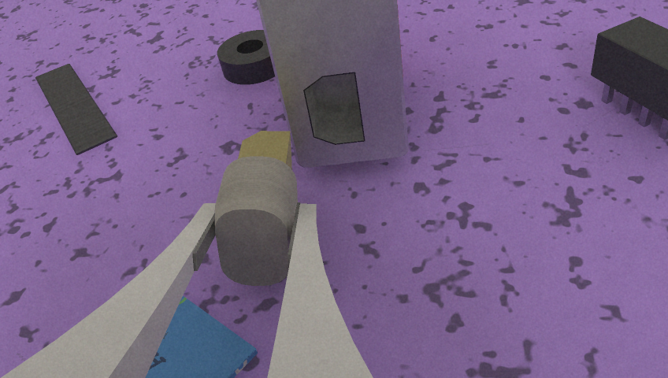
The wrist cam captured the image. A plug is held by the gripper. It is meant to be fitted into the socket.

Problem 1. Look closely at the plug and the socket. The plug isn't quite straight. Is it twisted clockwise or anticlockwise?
clockwise

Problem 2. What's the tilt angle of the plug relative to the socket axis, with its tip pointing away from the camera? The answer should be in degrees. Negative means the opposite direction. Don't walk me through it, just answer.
+4

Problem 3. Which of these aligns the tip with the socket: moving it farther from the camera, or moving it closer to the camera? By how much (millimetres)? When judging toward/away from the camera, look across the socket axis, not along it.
closer, 15 mm

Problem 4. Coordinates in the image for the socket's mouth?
(334, 111)

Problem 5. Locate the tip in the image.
(268, 163)

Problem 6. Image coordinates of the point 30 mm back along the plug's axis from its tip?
(256, 232)

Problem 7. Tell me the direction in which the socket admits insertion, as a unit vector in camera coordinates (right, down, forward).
[0.00, -0.68, 0.74]

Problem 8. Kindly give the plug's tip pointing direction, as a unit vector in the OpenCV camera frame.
[0.02, -0.63, 0.78]

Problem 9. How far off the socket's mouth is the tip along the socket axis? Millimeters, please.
8 mm

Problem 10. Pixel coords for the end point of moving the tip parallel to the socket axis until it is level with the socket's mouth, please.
(270, 146)
